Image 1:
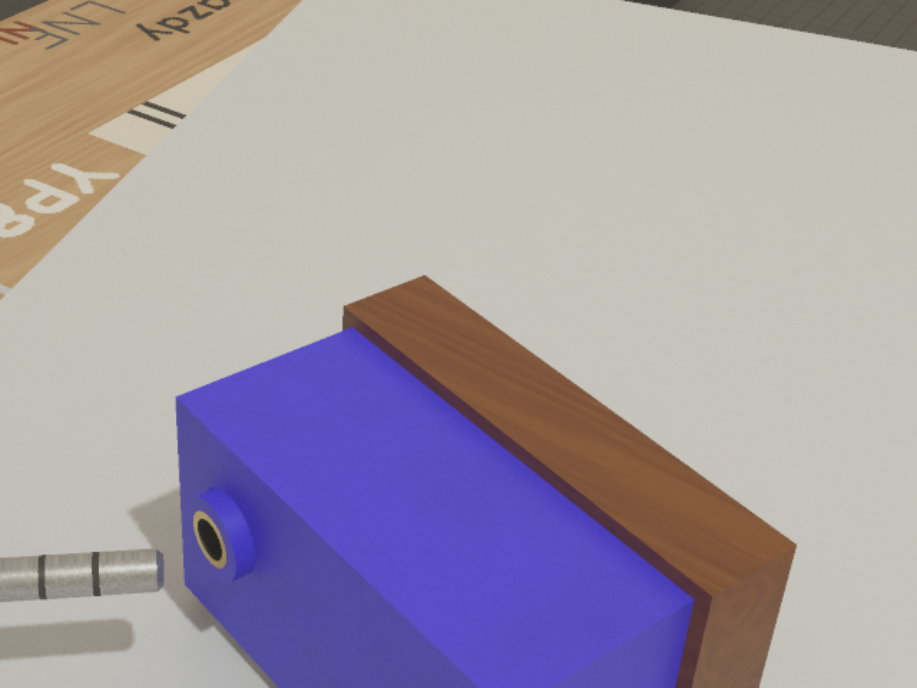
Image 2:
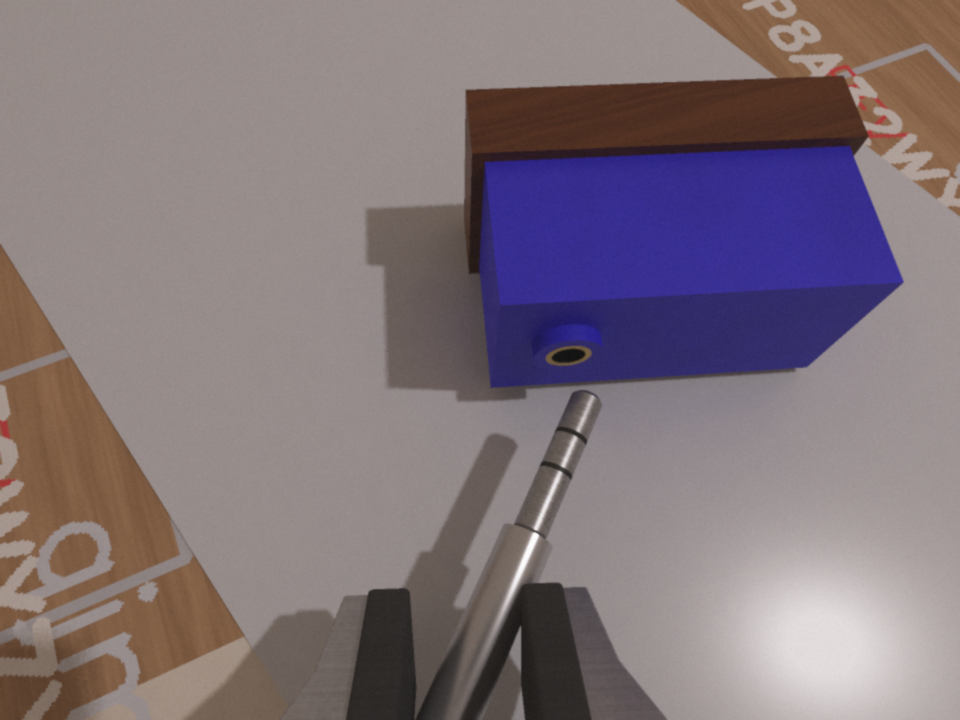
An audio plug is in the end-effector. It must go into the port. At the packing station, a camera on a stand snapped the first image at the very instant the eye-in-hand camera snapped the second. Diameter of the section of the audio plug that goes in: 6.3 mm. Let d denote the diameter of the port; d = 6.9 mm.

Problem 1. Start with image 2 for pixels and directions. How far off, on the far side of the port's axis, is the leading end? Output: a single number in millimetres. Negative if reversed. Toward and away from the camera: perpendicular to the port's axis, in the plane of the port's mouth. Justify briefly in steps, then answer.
Image 2: leading end at (588, 396), port at (568, 355)
Image 1: leading end at (163, 569), port at (210, 539)
Let g be the gap along the axis, d the offset away from image 2's camera, and s the offset to the right in image 2
s ≈ 2.7 mm
In image 2 it looks 8.4 mm out along the axis: 0.91 g + 0.41 d = 8.4
In image 1 it looks 1.2 mm across the axis (down is positive): 0.83 d + 0.56 s = 1.2
Solving: g = 9.4 mm, d = -0.4 mm
So: -0.4

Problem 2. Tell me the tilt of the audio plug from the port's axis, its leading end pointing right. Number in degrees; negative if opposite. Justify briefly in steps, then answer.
Leading end at (588, 396)
50 mm back along its center line: (480, 646)
If it were straight, that would be at (633, 676)
The difference has a component of 145.4 px left
At about 6.01 px/mm, that's 145.4 / 6.01 = 24.2 mm
Its tail end leans asin(24.2 / 50) = 29° that way, so its leading end points right
So: 29

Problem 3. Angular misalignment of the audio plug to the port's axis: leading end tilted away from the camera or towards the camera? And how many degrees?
away, 8 degrees
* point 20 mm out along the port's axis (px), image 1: (90, 594)
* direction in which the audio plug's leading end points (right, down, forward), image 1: [0.98, -0.04, 0.18]
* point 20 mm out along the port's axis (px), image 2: (582, 450)
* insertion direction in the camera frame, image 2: [-0.08, -0.91, 0.42]
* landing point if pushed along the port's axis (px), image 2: (581, 352)
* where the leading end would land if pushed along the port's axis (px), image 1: (218, 544)

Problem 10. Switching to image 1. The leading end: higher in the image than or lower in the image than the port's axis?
lower
